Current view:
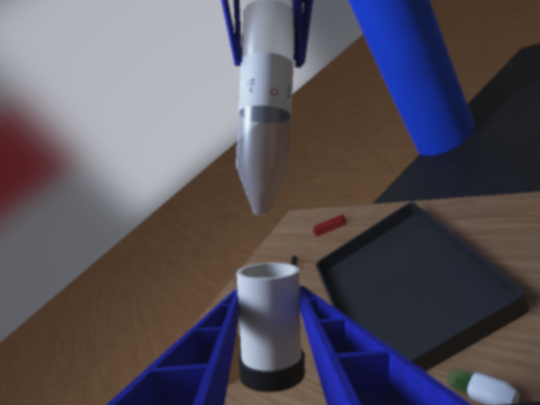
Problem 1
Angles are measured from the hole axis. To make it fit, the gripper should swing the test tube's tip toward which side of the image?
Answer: Right
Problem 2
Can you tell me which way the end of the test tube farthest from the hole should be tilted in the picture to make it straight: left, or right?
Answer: Left
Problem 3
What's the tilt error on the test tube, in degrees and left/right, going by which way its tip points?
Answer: 5° left
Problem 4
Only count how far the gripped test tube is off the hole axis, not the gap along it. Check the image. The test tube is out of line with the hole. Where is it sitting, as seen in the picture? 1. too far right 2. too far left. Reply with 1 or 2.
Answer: 2
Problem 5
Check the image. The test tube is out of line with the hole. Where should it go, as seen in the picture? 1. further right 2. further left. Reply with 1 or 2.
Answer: 1
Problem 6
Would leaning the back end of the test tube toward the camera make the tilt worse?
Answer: No
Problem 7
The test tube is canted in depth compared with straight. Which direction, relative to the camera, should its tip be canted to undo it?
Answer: Away from the camera
